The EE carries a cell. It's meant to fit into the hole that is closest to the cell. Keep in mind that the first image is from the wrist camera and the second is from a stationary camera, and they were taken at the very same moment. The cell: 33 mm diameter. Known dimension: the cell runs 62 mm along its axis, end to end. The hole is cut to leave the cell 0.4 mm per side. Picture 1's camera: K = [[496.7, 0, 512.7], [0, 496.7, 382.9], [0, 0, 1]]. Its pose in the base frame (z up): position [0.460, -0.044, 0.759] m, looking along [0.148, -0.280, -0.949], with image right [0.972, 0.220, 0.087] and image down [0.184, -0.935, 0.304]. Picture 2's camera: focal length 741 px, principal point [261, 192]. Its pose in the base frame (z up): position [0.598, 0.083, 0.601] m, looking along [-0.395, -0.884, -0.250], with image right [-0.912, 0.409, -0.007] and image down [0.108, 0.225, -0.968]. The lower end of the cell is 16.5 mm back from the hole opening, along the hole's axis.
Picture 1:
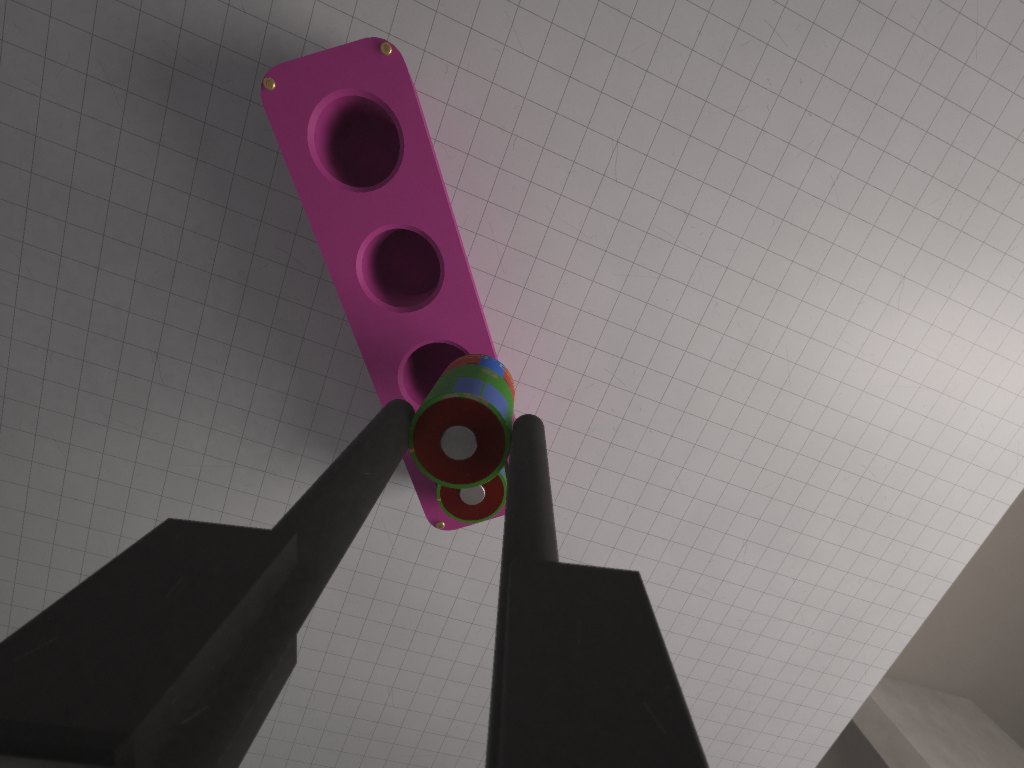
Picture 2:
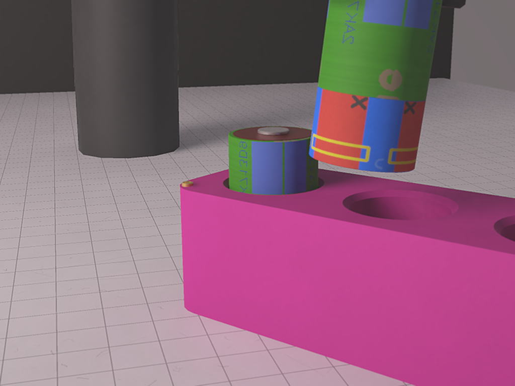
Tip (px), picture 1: [477, 390]
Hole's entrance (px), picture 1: [438, 378]
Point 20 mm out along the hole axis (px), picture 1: [436, 392]
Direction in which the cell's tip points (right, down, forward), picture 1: [0.02, -0.25, 0.97]
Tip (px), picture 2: [361, 161]
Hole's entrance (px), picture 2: [399, 203]
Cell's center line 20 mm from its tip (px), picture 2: [370, 97]
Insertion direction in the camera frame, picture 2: [0.01, 0.97, 0.25]
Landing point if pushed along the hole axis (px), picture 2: [360, 212]
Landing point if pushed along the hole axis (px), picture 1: [476, 379]
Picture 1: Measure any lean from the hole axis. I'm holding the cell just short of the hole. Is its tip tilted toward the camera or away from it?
Away from the camera.
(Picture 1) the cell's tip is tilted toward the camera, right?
no
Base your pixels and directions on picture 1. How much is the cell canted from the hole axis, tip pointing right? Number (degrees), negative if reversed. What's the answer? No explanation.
7
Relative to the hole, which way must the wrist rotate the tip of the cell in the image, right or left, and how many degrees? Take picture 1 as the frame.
Left, 7 degrees
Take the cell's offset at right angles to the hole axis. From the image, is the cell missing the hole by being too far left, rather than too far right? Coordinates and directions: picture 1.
No
